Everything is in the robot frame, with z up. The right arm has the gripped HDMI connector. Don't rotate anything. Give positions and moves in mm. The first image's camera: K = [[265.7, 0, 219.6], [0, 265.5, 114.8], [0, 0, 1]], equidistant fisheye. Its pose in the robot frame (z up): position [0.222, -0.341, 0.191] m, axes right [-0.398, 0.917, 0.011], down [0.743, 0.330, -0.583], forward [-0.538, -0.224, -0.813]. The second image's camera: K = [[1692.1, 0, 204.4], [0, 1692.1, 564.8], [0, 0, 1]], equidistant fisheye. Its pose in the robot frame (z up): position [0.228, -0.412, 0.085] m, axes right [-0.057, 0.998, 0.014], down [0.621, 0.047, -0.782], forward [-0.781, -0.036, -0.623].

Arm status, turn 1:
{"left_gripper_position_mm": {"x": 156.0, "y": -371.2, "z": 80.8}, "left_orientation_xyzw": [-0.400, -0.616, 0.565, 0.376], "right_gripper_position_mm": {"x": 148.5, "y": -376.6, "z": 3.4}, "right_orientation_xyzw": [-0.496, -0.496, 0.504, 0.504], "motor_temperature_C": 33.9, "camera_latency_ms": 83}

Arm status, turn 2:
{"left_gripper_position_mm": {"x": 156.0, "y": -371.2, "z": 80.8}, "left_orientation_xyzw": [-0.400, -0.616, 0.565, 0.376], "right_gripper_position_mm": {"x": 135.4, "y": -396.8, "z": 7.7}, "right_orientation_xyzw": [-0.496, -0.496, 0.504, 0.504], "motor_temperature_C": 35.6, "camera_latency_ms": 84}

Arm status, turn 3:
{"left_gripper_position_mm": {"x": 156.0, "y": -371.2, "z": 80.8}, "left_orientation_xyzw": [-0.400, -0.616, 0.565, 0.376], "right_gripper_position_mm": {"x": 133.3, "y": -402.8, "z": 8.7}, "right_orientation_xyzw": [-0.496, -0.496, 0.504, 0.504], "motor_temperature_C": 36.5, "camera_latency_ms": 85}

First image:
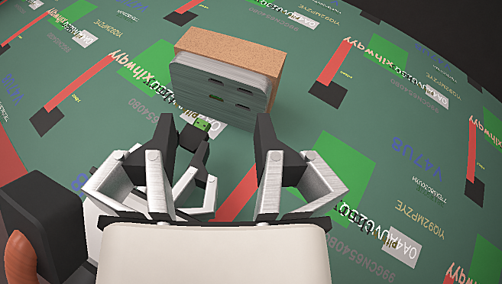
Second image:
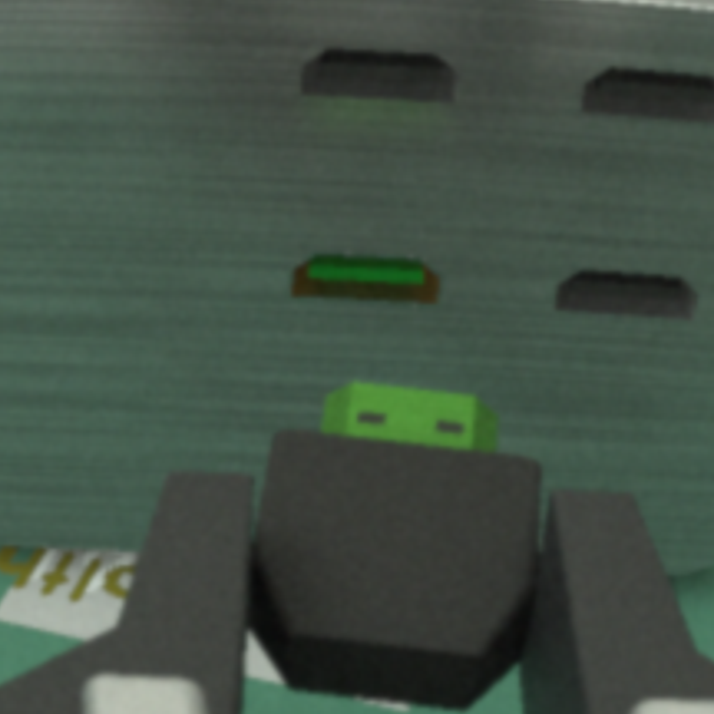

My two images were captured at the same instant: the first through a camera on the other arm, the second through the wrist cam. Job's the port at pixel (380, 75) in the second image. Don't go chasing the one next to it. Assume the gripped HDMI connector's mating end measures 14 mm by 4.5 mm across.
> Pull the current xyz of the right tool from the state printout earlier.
{"x": 133.3, "y": -402.8, "z": 8.7}
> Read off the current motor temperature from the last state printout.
36.5 C
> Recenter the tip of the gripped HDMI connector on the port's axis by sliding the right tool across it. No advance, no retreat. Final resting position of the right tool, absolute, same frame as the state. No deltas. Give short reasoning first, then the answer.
Now at {"x": 133.3, "y": -402.8, "z": 8.7}
Move by {"x": 0.0, "y": -2.8, "z": 16.5}
x: 133.3 + 0.0 = 133.3
y: -402.8 - 2.8 = -405.6
z: 8.7 + 16.5 = 25.2
Answer: {"x": 133.3, "y": -405.6, "z": 25.2}
